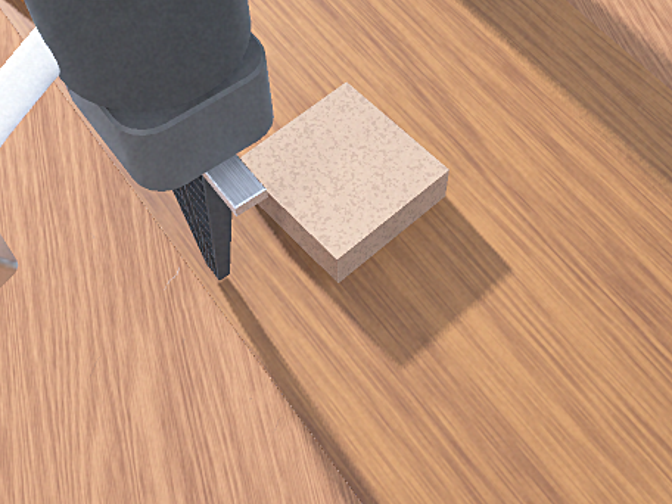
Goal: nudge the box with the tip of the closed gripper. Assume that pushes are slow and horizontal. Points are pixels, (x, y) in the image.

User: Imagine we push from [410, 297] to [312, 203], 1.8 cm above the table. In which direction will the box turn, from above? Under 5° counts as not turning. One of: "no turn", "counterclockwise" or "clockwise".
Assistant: clockwise
